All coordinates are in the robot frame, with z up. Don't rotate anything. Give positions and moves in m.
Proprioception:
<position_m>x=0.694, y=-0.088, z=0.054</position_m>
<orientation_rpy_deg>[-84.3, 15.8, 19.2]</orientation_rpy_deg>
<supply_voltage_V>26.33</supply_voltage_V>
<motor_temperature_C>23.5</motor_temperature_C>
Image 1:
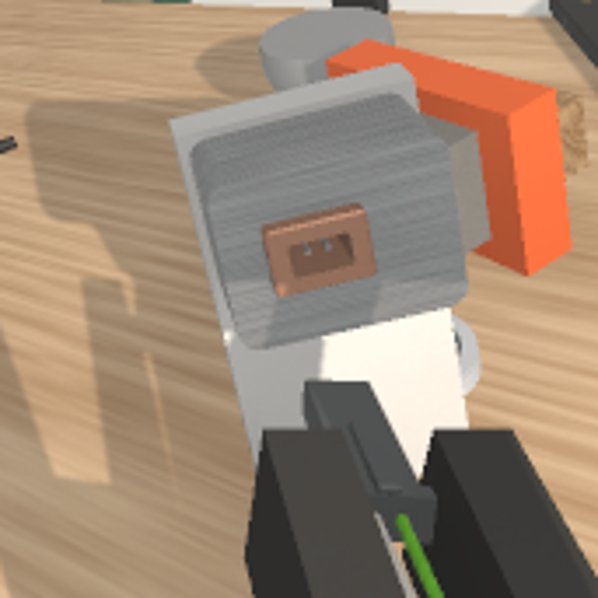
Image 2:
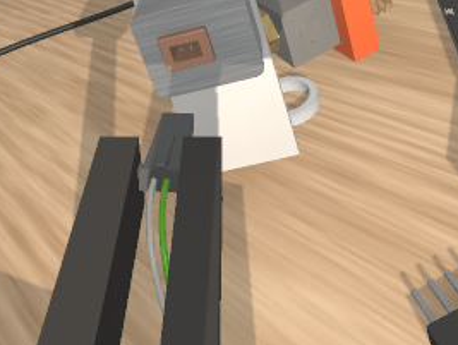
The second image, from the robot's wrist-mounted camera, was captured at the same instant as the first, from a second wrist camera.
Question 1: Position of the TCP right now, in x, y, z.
x=0.694, y=-0.088, z=0.054
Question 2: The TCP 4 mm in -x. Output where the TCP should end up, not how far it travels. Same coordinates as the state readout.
x=0.690, y=-0.088, z=0.054
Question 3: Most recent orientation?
[-84.3, 15.8, 19.2]
